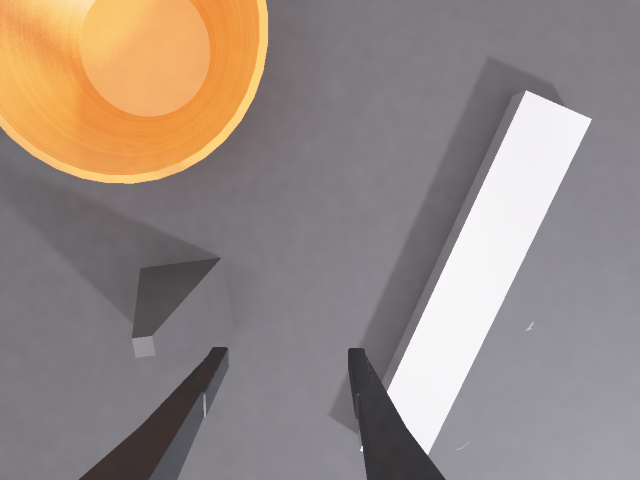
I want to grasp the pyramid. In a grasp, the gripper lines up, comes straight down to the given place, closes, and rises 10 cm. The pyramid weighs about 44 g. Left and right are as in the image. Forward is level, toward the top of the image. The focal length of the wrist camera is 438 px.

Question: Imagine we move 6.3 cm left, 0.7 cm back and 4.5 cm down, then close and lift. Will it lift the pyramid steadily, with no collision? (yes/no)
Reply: yes
